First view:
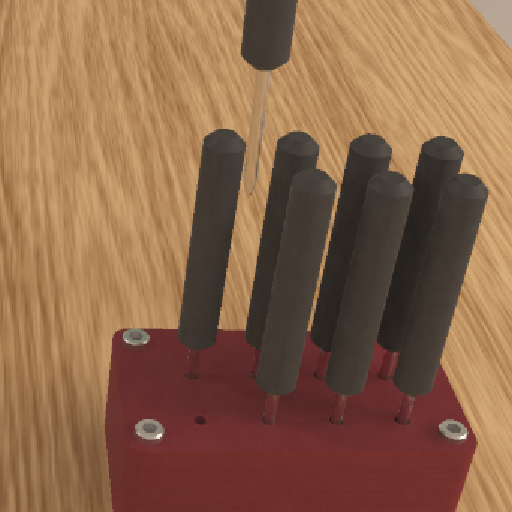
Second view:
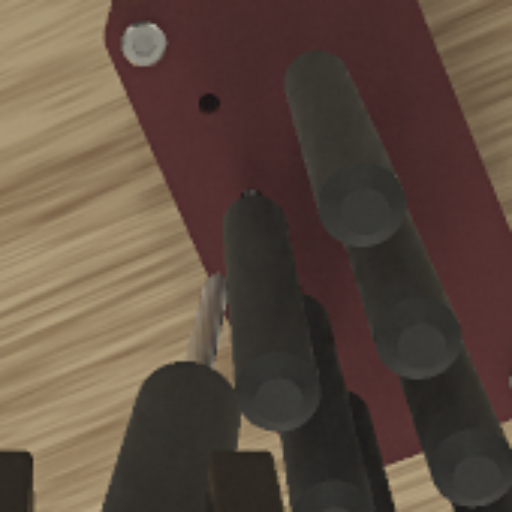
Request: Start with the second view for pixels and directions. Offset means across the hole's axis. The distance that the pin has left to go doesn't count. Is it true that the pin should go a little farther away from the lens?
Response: No
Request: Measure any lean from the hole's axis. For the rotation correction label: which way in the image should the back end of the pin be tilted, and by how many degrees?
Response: Right, 6°
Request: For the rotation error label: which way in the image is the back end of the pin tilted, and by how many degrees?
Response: Left, 6°
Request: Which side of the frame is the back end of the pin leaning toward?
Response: Left
